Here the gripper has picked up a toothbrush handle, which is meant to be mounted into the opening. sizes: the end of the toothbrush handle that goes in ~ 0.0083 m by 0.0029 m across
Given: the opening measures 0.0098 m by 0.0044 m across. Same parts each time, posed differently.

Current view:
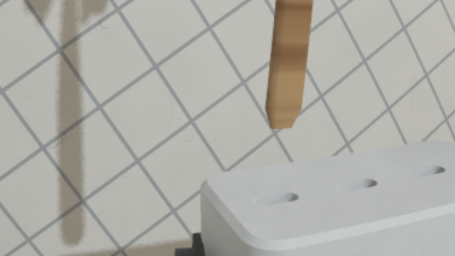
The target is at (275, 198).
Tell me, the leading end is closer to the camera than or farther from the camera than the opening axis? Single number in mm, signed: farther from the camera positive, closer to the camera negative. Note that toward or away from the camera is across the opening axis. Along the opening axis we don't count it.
4.5
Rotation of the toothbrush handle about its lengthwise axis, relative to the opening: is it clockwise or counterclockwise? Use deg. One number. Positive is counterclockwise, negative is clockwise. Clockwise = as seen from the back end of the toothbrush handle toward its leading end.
10
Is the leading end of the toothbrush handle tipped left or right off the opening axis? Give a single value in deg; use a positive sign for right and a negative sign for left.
-5
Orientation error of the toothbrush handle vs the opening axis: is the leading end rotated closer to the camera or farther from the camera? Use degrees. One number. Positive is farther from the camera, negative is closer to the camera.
-2
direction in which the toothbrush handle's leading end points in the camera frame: [-0.06, 0.97, 0.22]

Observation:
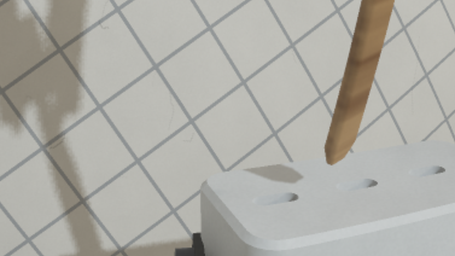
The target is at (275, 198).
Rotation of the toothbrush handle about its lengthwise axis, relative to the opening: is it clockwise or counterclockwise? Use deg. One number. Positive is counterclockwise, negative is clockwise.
23
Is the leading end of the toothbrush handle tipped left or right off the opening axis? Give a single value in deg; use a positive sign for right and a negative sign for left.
-9
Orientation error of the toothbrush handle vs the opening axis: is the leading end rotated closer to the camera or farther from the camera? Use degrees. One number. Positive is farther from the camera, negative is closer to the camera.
19
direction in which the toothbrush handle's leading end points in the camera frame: [-0.05, 0.83, 0.56]
